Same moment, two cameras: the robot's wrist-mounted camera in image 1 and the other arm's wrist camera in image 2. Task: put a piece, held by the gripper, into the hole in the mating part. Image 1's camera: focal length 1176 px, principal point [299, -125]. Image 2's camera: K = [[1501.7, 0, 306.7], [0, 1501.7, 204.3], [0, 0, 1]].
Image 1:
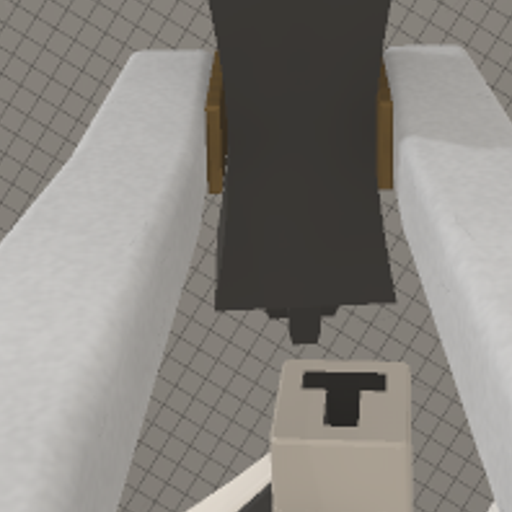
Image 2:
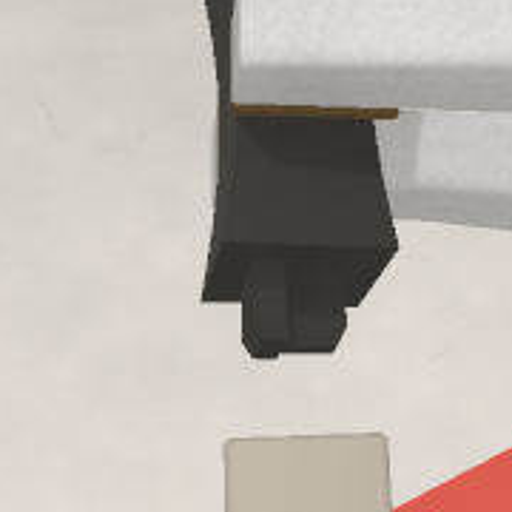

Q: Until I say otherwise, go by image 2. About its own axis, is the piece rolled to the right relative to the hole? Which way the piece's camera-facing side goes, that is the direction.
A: yes
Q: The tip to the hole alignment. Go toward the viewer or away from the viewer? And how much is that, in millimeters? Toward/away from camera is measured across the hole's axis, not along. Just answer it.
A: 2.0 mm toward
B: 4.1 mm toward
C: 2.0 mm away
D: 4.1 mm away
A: D
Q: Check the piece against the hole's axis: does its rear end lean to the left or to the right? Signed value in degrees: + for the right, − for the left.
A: 1.3
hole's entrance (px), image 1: [342, 398]
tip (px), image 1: [303, 324]
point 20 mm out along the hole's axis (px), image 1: [337, 226]
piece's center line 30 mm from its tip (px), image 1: [298, 60]
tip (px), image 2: [296, 350]
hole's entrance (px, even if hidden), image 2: [303, 449]
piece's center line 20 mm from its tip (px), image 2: [292, 147]
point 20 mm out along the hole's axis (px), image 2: [295, 242]
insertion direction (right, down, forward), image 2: [0.04, 0.94, -0.33]
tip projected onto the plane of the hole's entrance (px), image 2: [299, 441]
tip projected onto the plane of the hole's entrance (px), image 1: [305, 394]
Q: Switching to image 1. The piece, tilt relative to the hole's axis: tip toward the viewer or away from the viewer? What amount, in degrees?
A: away, 1.5°
